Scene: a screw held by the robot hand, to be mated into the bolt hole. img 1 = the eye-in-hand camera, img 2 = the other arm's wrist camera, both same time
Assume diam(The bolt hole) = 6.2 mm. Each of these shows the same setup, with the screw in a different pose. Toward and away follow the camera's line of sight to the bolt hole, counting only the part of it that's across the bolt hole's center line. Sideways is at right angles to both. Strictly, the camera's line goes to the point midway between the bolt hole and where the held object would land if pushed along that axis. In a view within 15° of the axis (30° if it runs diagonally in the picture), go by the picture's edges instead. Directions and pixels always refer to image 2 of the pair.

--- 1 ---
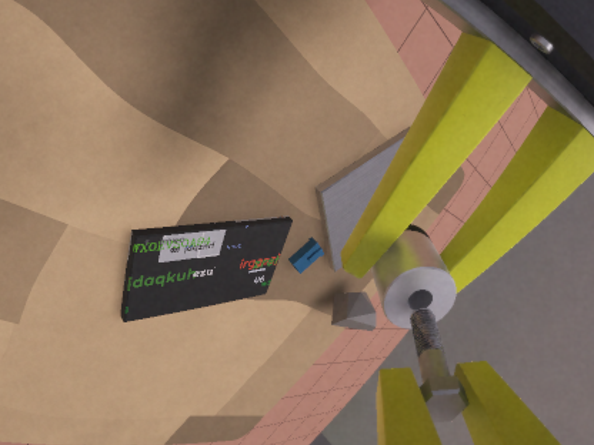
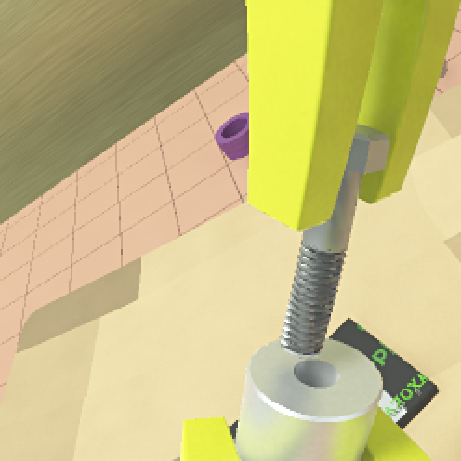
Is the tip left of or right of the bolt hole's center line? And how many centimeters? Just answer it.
left, 0.28 cm

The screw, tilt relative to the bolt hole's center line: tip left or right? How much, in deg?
left, 4°

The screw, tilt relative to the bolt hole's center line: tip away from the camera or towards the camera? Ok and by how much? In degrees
towards, 5°

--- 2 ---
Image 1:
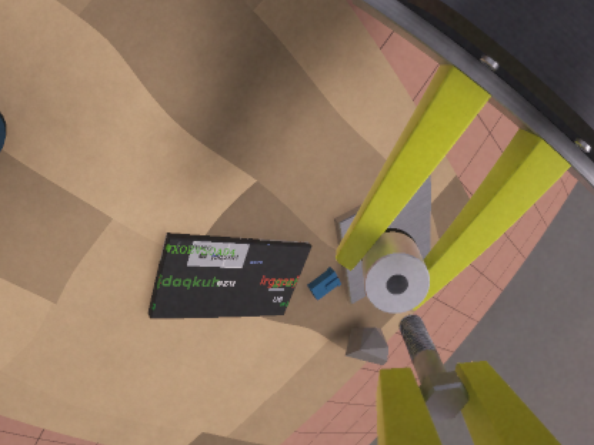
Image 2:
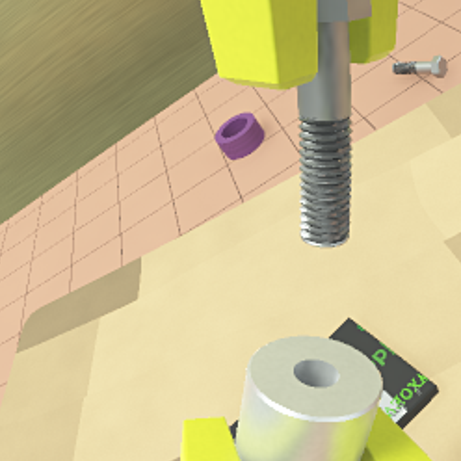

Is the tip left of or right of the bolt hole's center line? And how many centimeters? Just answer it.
left, 0.20 cm

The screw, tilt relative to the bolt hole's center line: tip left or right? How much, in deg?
right, 6°

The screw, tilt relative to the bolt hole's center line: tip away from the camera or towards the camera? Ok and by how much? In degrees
away, 4°

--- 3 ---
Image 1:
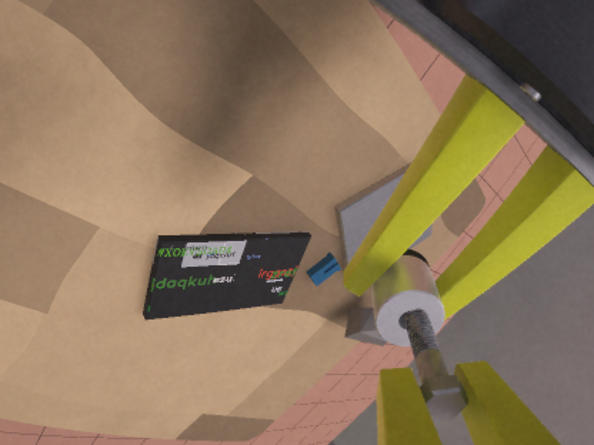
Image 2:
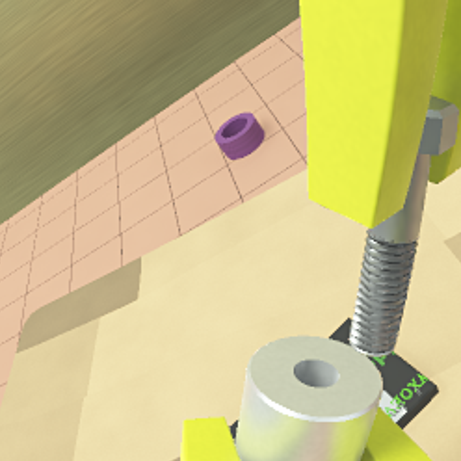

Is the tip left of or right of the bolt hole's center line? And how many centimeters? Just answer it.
right, 0.60 cm

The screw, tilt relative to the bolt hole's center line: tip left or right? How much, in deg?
right, 1°

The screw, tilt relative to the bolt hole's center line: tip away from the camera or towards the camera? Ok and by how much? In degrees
away, 2°

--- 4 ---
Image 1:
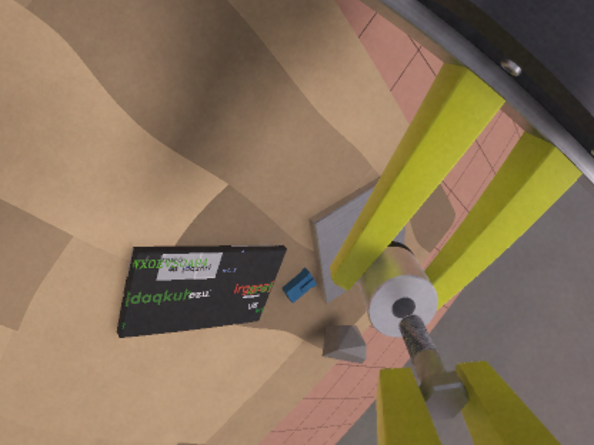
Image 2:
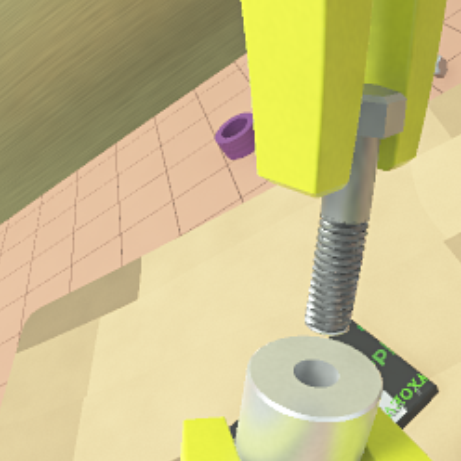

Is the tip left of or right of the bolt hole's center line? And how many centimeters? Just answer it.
0.00 cm

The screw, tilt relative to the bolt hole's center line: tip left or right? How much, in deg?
0°

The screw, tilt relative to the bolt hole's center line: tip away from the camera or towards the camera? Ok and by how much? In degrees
0°

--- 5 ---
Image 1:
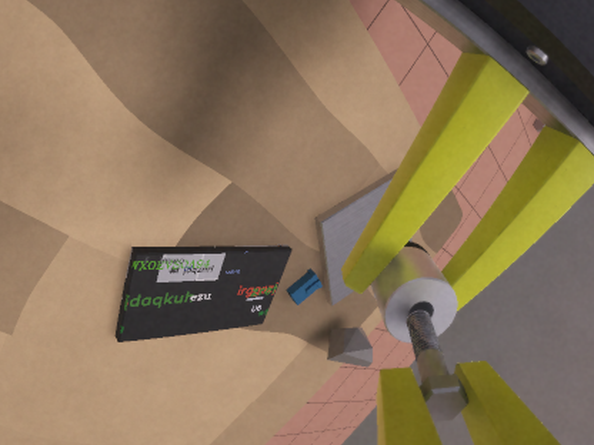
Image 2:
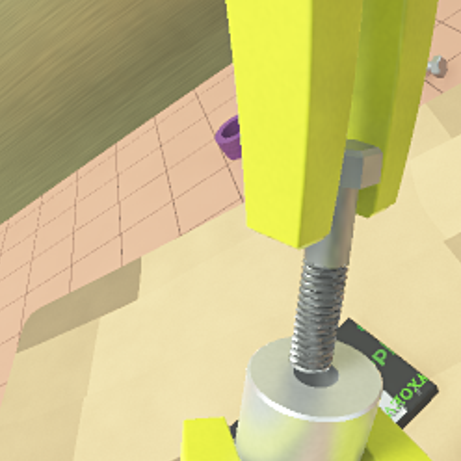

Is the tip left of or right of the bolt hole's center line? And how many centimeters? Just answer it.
left, 0.12 cm

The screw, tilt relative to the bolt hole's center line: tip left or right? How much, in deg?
right, 1°

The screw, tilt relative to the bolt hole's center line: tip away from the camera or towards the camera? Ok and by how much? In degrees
towards, 5°
